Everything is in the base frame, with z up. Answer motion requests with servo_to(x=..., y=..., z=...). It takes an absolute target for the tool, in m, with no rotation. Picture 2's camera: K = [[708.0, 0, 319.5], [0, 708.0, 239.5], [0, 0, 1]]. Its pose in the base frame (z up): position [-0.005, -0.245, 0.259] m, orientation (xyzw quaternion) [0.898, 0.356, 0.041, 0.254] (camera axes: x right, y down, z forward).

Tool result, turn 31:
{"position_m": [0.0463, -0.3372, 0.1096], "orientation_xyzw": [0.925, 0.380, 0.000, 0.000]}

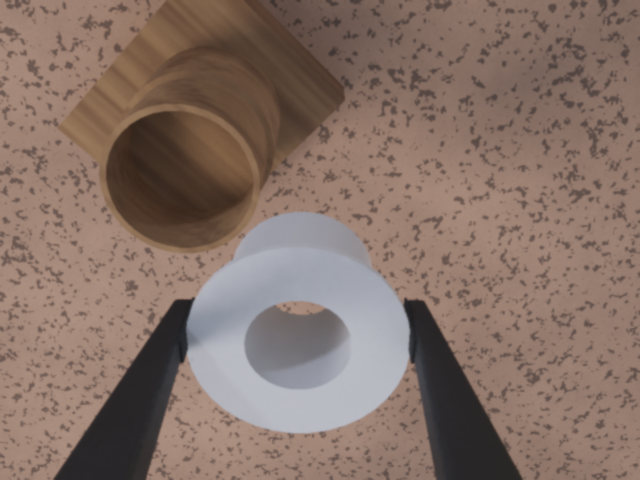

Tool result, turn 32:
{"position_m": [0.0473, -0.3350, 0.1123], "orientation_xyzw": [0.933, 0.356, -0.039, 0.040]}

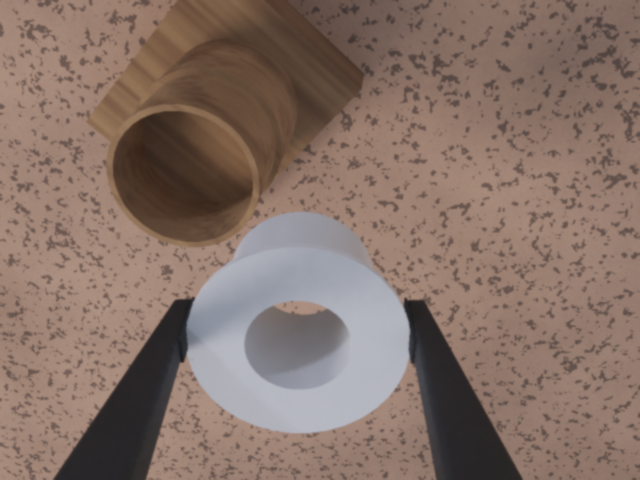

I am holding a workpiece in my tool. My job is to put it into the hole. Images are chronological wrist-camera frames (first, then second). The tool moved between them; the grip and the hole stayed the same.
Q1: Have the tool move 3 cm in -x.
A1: servo_to(x=0.0173, y=-0.3350, z=0.1123)
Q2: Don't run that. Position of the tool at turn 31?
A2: [0.0463, -0.3372, 0.1096]
